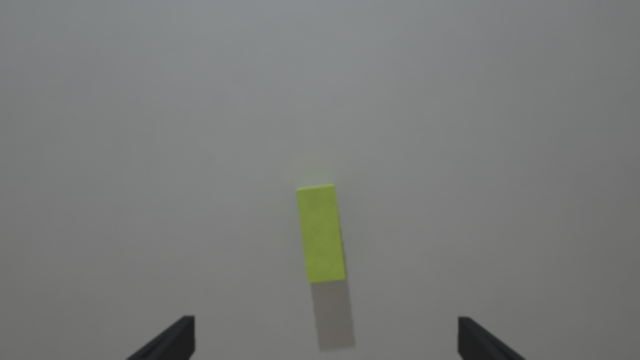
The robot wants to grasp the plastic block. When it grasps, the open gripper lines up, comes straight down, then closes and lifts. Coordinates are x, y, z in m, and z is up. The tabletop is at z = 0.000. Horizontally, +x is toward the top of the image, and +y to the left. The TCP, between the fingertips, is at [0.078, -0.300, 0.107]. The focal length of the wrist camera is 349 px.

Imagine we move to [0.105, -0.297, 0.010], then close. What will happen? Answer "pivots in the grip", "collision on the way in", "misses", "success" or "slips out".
success
